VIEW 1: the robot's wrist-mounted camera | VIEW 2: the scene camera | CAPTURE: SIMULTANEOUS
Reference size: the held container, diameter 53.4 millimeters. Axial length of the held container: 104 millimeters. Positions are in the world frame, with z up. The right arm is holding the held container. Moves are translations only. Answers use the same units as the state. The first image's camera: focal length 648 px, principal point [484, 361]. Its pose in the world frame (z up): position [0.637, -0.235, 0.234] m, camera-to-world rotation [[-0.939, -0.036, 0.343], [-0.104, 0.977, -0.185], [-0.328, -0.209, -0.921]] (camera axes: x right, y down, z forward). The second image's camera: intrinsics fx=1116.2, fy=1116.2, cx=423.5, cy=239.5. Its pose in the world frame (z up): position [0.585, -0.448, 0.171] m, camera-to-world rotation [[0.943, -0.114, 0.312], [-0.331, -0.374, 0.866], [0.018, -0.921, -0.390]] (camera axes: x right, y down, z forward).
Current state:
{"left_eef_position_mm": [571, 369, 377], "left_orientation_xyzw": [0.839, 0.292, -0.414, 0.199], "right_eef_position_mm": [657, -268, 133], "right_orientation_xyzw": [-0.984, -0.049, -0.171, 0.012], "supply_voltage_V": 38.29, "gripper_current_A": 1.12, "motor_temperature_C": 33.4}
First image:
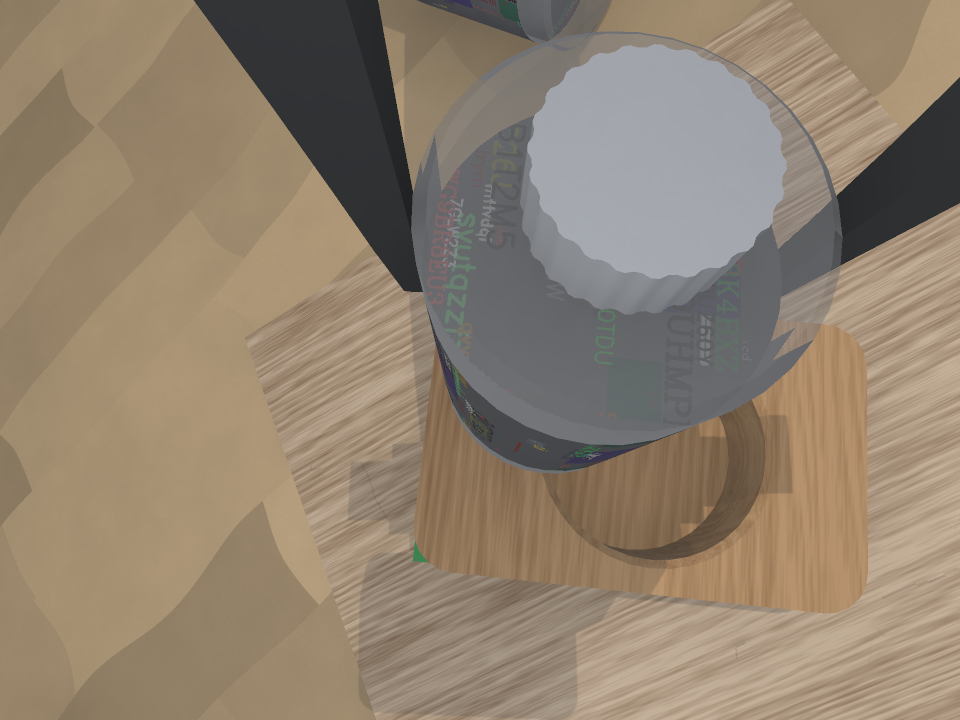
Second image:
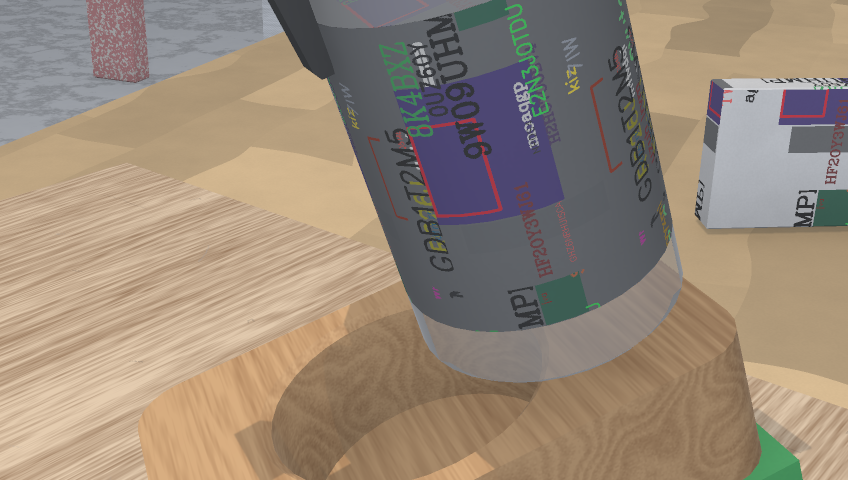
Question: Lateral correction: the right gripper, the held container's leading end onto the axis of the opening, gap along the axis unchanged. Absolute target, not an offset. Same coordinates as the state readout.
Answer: [627, -253, 122]

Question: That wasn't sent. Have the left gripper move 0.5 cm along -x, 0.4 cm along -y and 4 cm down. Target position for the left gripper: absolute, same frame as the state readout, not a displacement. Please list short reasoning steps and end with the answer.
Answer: Now at [571, 369, 377]
Move by [-5, -4, -40]
x: 571 - 5 = 566
y: 369 - 4 = 365
z: 377 - 40 = 337
Final answer: [566, 365, 337]
